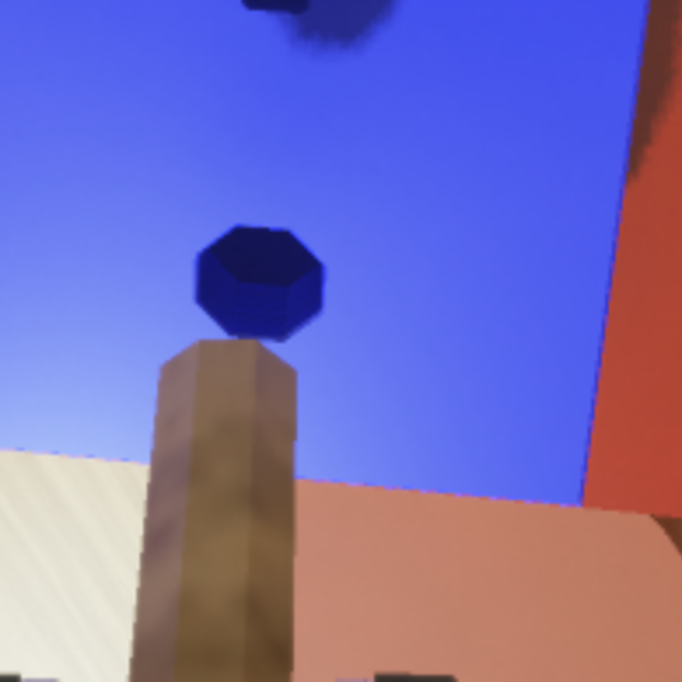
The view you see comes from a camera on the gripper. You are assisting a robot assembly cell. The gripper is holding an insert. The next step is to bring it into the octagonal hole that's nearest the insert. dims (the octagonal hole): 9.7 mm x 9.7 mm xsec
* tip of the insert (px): [228, 388]
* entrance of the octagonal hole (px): [259, 283]
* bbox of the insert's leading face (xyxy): [159, 338, 297, 436]
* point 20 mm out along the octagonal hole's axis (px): [235, 446]
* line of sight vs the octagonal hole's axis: 32.5°
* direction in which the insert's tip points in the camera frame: [0.05, -0.53, 0.85]
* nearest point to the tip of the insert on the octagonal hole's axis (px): [238, 423]
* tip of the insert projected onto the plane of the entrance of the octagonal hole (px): [250, 252]

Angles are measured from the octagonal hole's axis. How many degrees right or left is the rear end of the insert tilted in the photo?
4.4° right.

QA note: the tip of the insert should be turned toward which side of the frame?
Right

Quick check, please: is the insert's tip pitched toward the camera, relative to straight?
Yes

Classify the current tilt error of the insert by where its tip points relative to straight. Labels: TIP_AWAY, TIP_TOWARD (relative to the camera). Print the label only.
TIP_TOWARD

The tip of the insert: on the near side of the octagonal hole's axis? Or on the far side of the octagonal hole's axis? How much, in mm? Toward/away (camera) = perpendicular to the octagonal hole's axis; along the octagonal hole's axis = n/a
2.6 mm to the near side

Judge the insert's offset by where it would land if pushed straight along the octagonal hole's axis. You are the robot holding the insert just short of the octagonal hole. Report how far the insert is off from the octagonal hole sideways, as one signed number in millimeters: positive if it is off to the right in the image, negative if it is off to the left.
-1.1 mm
